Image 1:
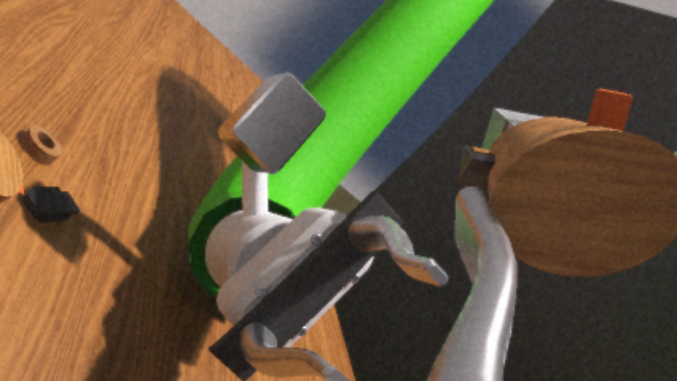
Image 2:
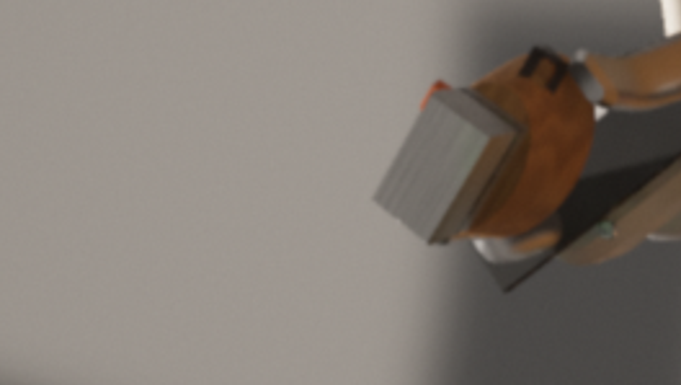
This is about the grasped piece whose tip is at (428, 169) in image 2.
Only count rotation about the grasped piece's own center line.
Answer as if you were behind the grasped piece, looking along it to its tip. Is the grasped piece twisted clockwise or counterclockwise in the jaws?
clockwise
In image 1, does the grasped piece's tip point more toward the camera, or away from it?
away
